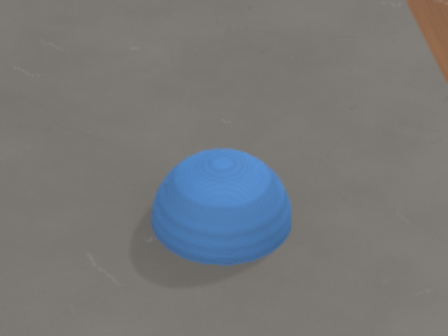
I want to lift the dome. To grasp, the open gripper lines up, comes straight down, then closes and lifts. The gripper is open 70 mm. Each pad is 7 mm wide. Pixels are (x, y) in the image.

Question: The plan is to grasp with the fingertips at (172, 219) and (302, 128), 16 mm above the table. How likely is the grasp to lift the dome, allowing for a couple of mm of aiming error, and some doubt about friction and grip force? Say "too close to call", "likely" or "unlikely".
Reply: unlikely
